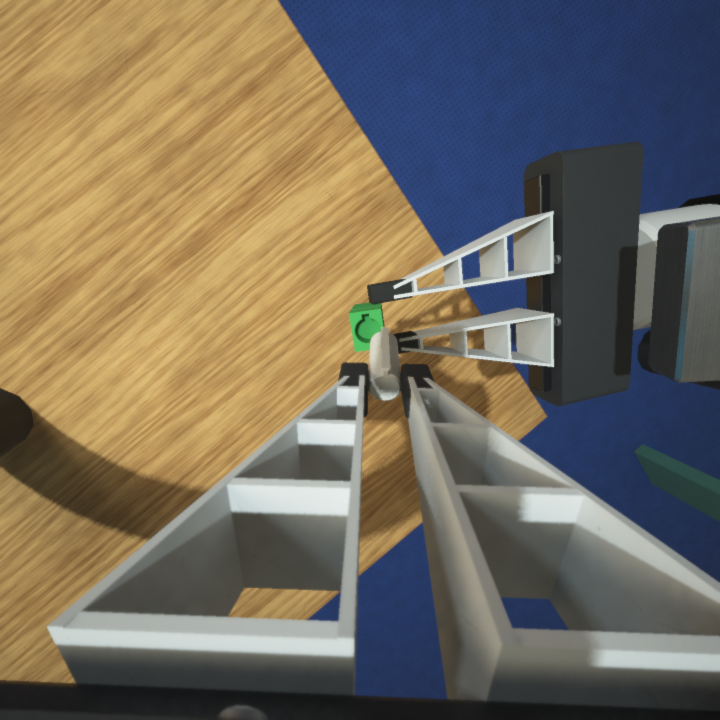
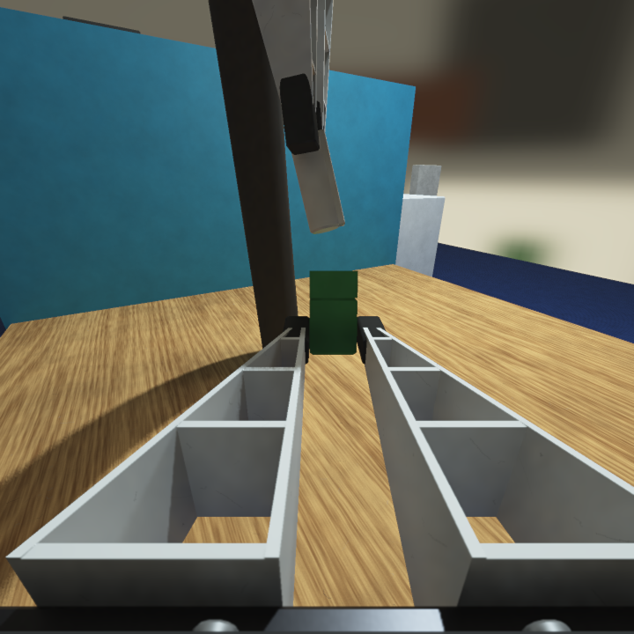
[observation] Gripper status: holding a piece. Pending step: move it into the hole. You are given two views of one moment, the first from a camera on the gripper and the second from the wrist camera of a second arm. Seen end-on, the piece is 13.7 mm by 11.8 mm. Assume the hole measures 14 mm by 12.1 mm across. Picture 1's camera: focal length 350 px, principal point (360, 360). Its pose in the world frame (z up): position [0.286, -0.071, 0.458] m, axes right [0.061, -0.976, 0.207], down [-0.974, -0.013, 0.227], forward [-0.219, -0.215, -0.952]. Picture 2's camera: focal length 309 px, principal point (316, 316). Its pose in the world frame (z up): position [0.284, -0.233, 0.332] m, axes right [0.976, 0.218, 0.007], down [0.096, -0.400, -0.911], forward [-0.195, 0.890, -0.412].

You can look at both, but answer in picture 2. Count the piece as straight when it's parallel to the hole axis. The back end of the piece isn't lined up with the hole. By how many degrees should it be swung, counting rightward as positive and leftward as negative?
+14°
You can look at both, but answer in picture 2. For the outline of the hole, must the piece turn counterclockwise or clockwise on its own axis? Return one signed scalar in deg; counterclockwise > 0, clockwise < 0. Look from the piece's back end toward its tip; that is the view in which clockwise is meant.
+10
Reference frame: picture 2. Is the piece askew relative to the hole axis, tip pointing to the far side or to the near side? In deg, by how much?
Near side, 1 deg
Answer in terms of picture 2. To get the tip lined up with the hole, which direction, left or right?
Right
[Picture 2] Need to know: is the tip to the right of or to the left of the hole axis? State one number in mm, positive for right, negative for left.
-3.0
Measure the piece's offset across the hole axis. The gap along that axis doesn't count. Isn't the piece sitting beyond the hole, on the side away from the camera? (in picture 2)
No
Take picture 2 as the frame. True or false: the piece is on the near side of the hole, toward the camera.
True
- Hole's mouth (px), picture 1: (367, 330)
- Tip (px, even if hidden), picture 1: (383, 342)
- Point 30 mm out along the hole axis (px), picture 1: (364, 345)
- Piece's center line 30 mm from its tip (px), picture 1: (384, 380)
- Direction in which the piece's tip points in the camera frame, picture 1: [0.05, -0.50, 0.87]
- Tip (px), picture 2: (325, 230)
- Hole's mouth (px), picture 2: (332, 270)
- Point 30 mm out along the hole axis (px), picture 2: (333, 195)
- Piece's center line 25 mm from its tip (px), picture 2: (310, 163)
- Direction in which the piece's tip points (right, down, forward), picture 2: [0.23, 0.96, 0.12]
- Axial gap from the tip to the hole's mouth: 15.4 mm
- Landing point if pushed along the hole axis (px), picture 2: (325, 270)
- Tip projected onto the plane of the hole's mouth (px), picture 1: (383, 335)
